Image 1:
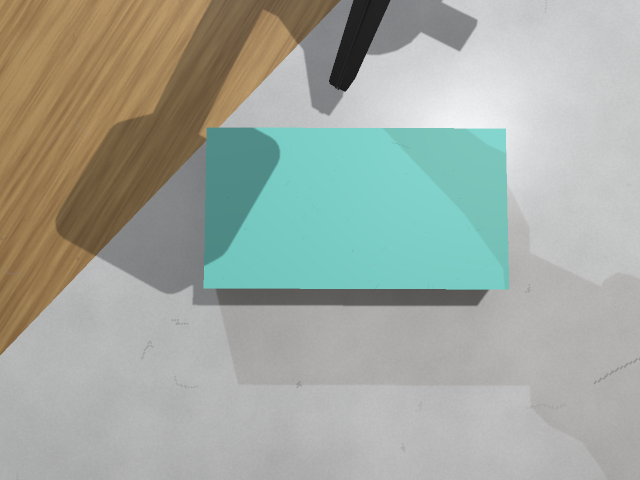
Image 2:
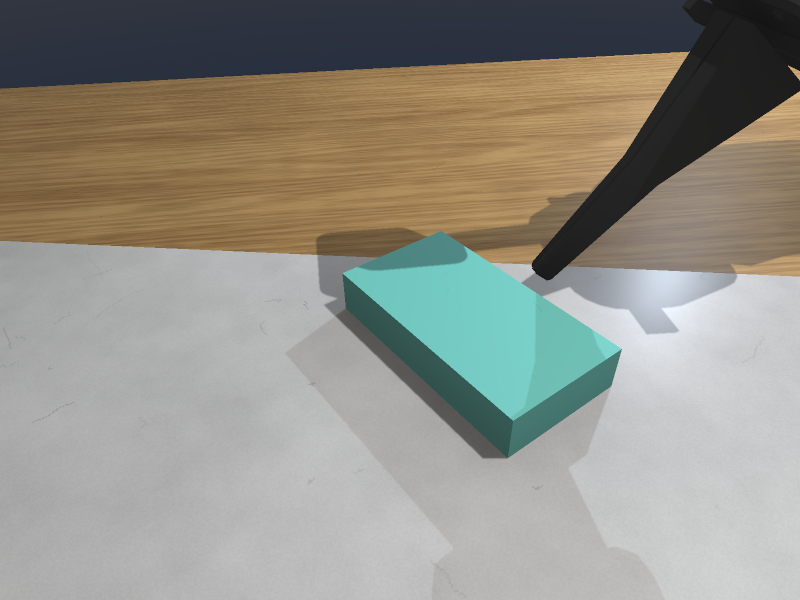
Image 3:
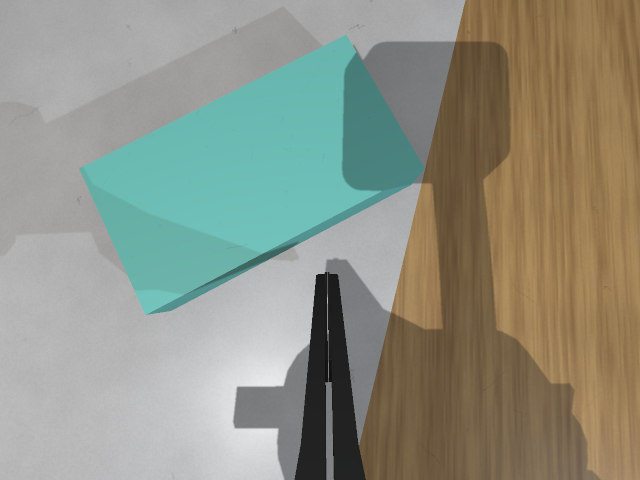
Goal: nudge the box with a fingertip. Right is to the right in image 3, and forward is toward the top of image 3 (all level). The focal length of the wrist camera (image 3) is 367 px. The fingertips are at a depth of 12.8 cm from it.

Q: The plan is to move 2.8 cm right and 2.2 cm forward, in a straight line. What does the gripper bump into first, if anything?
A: Nothing

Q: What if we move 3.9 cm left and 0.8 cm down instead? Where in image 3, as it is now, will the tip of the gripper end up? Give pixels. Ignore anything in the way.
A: (223, 282)

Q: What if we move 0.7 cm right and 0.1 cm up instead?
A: (348, 282)

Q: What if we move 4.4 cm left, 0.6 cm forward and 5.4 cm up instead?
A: (112, 250)
